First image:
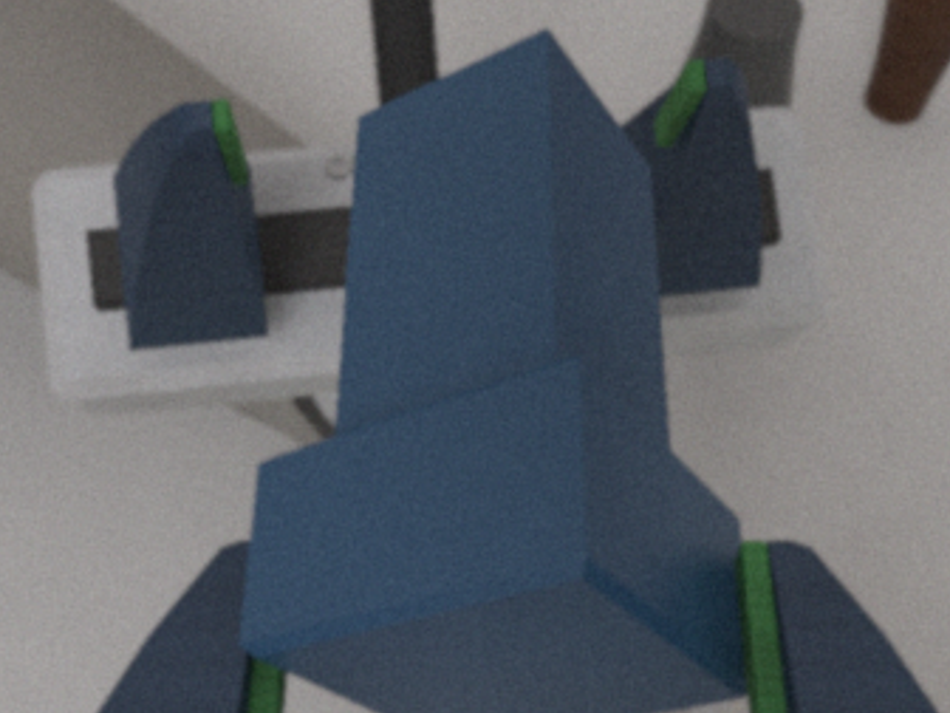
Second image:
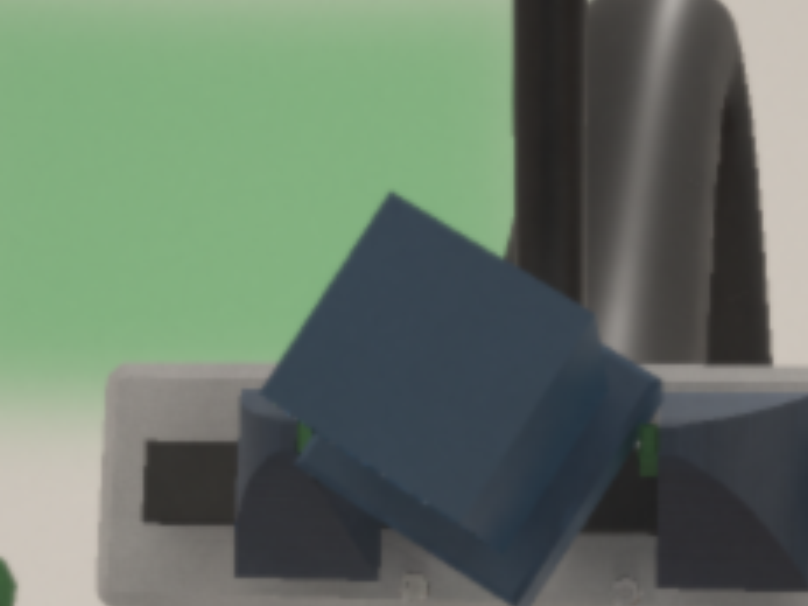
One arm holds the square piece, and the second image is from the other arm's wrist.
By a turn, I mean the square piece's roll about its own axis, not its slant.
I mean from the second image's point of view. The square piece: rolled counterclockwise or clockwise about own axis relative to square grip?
clockwise
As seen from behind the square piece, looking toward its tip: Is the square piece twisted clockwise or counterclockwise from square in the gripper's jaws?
counterclockwise
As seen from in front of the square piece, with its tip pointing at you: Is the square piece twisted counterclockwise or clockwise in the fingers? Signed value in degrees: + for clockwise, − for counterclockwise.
31
